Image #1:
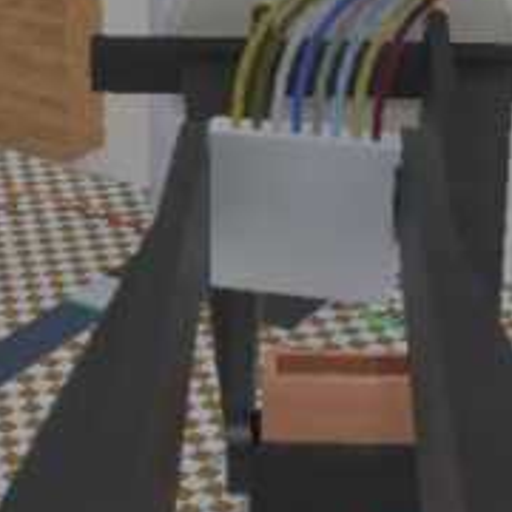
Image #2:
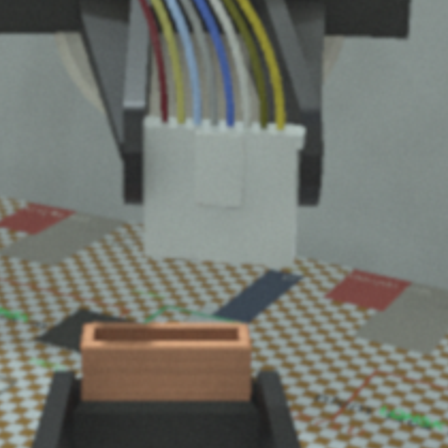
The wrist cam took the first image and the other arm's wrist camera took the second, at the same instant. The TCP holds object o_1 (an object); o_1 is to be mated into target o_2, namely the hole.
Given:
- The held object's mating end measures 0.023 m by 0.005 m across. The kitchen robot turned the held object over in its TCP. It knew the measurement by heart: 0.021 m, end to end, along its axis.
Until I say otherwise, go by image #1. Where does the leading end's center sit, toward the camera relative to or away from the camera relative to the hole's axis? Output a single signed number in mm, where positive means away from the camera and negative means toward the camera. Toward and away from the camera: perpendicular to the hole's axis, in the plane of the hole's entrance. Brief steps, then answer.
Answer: Image #1: leading end at (302, 288), hole at (363, 365)
Image #2: leading end at (220, 257), hole at (166, 334)
Let g be the gap along the axis, d the offset away from image #1's camera, and s the offset to the right in image #1
s ≈ -8.3 mm
In image #1 it looks 9.5 mm out along the axis: 0.87 g + 0.5 d + 0.01 s = 9.5
In image #2 it looks 12.1 mm out along the axis: 0.9 g - 0.43 d + 0.01 s = 12.1
Solving: g = 12.4 mm, d = -2.4 mm
Final answer: -2.4
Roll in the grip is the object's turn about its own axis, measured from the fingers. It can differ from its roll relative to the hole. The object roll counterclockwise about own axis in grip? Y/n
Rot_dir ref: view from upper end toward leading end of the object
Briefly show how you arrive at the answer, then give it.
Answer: Across its leading end, its midline runs from (215, 278) to (390, 298)
Square in the fingers, that would run from (212, 286) to (392, 289)
So it's rolled about 11° clockwise
Final answer: no
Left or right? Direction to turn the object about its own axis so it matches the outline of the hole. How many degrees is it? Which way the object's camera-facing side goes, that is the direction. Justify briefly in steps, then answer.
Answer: Across its leading end, its midline runs from (215, 278) to (390, 298)
Matched to the hole, that would run from (212, 286) to (392, 289)
So it's rolled about 11° left
Final answer: right, 11°
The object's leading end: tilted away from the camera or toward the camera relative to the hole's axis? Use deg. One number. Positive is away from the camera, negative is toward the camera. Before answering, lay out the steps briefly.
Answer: Leading end at (302, 288)
20 mm back along its center line: (305, 143)
If it were straight, that would be at (305, 143)
The difference has a component of 0.0 px toward the camera
At about 3.06 px/mm, that's 0.0 / 3.06 = 0.0 mm
Its upper end leans asin(0.0 / 20) = 0° that way
Final answer: 0
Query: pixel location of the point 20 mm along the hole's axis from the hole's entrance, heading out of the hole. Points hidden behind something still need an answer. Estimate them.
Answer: (369, 228)
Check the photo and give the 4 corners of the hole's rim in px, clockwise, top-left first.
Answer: (276, 353), (449, 356), (452, 376), (275, 373)
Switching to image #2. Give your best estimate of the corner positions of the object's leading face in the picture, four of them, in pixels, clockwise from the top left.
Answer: (151, 245), (295, 257), (291, 269), (144, 257)
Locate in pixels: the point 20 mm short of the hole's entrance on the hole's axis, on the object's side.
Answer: (166, 215)
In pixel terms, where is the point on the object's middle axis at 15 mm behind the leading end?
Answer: (221, 165)
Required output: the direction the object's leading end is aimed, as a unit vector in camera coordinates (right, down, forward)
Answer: [0.00, 0.87, 0.50]
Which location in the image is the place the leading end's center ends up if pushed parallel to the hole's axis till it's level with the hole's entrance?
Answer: (218, 328)
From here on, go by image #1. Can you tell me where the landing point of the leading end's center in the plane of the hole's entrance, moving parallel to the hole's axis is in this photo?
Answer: (300, 371)
